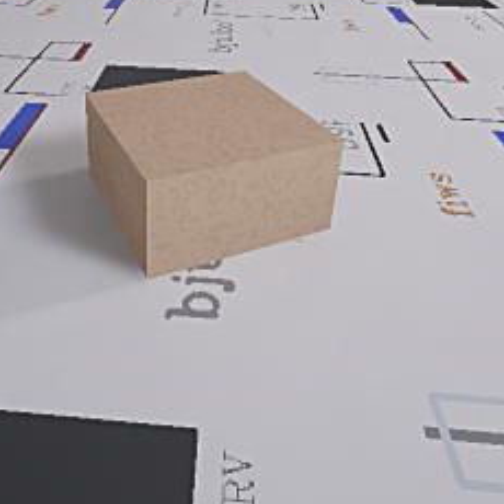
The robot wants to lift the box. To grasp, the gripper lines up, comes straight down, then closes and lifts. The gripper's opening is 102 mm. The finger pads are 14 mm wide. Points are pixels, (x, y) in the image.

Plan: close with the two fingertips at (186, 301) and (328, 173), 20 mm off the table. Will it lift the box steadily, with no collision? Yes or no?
No
